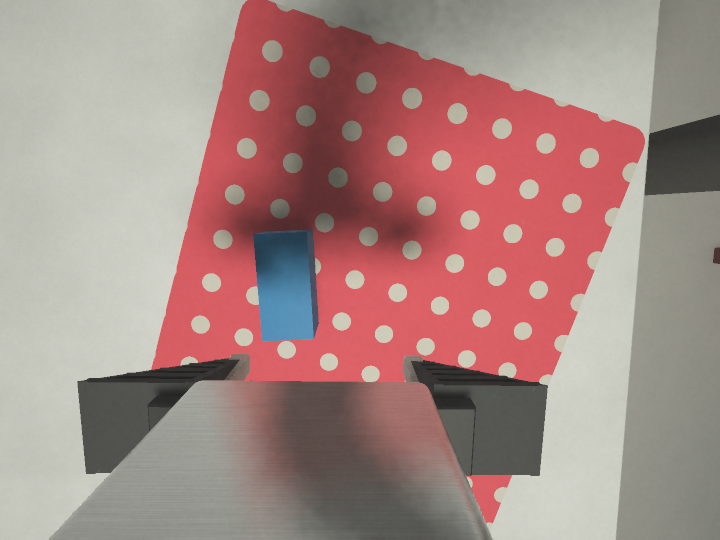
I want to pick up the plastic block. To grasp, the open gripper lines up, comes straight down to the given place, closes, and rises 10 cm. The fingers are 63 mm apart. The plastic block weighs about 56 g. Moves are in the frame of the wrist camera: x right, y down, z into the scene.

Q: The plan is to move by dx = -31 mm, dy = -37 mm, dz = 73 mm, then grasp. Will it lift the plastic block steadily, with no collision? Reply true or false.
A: true

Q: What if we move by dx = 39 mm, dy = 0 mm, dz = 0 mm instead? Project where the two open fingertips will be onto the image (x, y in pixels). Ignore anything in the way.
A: (344, 363) and (496, 364)

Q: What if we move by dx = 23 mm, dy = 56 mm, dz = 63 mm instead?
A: (322, 434) and (431, 435)
